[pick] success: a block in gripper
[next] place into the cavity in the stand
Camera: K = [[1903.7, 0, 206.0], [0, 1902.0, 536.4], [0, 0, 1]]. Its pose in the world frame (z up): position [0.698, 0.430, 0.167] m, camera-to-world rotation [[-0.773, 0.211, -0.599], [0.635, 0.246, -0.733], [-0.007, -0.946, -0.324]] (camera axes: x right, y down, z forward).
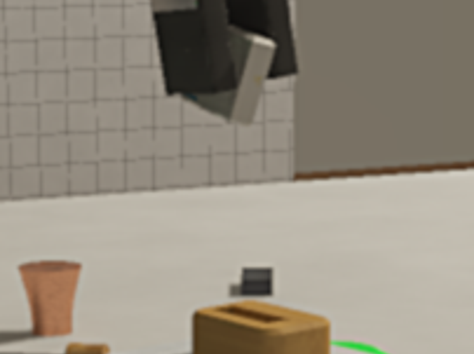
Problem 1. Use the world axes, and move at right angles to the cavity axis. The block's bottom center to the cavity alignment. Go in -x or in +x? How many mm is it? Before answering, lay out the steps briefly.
Move right ≈ 10.1 mm, along [-0.76, 0.64, 0.00]
Move away from the camera ≈ -14.1 mm, along [-0.64, -0.76, 0.00]
x: 10.1 × -0.76 + -14.1 × -0.64 = 1.3 mm
Answer: 1.3 mm +x
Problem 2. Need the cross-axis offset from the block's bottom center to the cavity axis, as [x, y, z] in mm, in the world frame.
[1.4, 17.2, 0.0]
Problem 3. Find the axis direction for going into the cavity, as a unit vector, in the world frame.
[0.00, 0.00, -1.00]
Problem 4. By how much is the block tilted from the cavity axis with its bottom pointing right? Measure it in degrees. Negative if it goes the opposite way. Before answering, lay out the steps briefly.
Bottom at (215, 114)
20 mm back along its center line: (234, 48)
If it were straight, that would be at (215, 45)
The difference has a component of 19.4 px right
At about 3.37 px/mm, that's 19.4 / 3.37 = 5.8 mm
Its back end leans asin(5.8 / 20) = 17° that way, so its bottom points left
Answer: -17
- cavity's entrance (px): (249, 314)
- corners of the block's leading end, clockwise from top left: (184, 102), (201, 105), (246, 126), (229, 122)
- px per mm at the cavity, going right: 3.3
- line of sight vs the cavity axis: 78°
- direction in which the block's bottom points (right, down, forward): [-0.28, 0.91, 0.31]
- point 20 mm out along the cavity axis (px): (249, 248)
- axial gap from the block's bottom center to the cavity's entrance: 58.1 mm
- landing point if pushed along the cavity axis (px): (216, 304)
